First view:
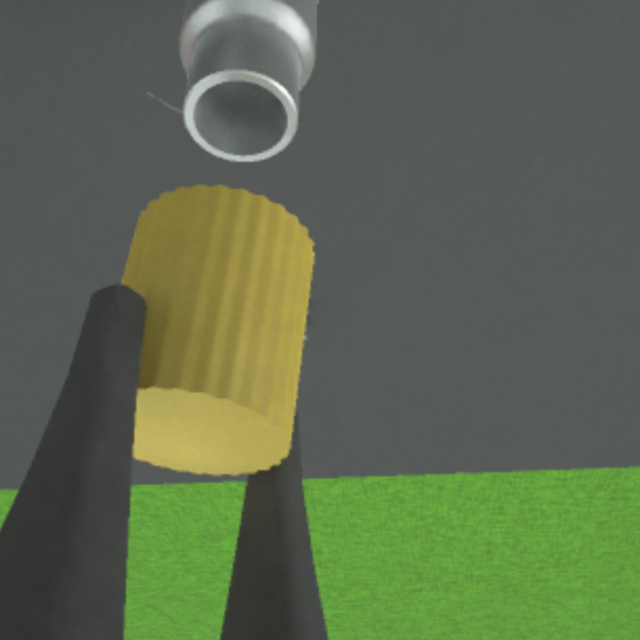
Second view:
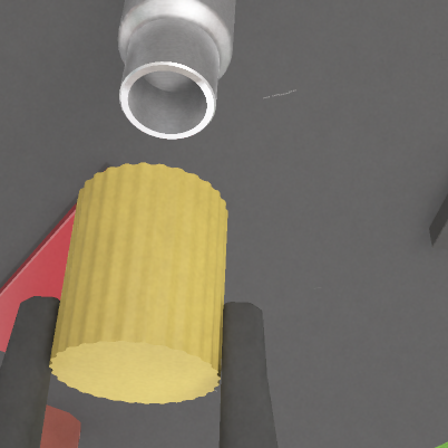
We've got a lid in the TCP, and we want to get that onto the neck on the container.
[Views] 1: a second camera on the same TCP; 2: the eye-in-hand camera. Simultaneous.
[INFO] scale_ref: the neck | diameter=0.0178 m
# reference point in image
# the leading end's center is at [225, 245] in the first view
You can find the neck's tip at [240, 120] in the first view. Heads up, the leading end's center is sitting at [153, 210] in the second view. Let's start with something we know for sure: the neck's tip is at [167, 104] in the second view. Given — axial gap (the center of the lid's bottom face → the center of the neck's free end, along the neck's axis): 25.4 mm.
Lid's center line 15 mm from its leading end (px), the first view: [207, 339]
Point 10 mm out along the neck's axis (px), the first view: [235, 165]
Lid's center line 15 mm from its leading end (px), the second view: [144, 292]
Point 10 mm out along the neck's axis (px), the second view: [162, 142]
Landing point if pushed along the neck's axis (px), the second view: [167, 105]
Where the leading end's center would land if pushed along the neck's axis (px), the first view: [239, 120]
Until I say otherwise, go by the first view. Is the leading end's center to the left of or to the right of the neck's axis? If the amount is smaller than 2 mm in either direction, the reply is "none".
none
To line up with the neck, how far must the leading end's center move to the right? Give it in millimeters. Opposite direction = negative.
0.2
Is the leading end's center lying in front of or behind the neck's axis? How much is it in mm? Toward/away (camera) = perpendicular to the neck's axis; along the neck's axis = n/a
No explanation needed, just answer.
Behind, 0.2 mm
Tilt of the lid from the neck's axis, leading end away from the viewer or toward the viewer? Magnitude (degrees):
Toward, 4°
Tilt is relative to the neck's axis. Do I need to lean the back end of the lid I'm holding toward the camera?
Yes.
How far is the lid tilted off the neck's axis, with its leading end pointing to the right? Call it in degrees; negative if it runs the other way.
4
